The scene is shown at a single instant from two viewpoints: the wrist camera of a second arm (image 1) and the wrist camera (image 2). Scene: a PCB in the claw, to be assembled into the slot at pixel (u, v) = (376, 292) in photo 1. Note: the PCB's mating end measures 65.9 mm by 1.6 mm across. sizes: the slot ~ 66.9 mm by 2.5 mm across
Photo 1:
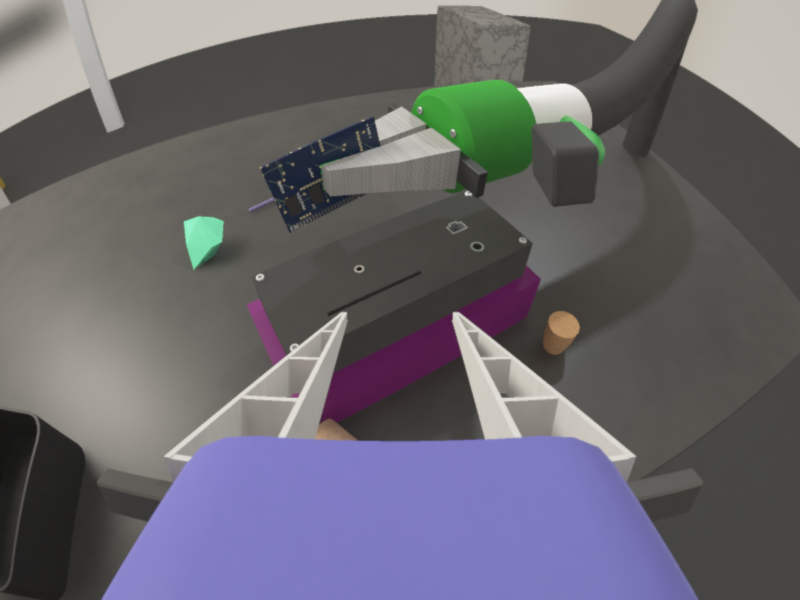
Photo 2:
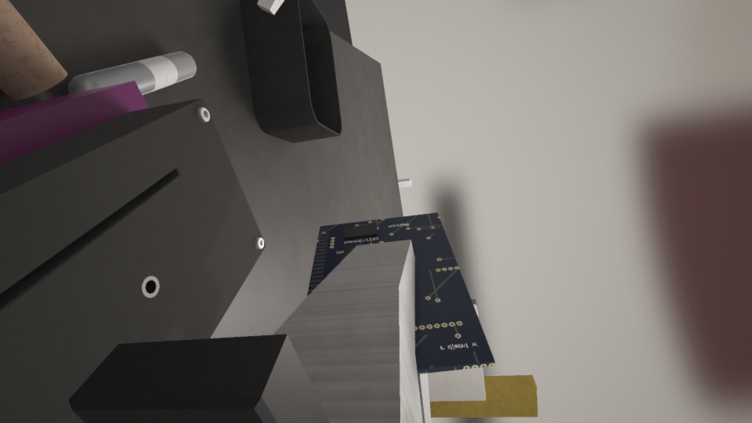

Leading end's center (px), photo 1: (340, 206)
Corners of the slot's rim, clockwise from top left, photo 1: (327, 312), (420, 270), (422, 273), (329, 315)
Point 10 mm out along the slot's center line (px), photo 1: (375, 281)
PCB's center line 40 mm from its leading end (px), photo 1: (320, 148)
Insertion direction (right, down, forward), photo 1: [0.00, 0.63, 0.77]
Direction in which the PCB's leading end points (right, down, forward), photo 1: [0.16, 0.62, 0.77]
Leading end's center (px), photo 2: (309, 285)
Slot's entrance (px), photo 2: (107, 223)
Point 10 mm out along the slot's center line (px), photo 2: (139, 219)
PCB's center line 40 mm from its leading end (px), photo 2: (441, 270)
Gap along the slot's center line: 47.8 mm
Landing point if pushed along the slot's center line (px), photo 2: (171, 296)
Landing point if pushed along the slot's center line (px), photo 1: (347, 263)

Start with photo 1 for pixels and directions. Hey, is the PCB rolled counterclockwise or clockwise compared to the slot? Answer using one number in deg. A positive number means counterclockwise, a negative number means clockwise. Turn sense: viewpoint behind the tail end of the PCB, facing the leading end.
-0.7

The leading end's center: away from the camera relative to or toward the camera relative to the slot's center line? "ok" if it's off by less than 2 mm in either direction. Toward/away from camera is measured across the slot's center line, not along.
Away

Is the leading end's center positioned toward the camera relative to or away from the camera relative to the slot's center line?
Away

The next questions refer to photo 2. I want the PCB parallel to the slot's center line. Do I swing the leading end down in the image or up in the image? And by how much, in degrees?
Up, 1.0°
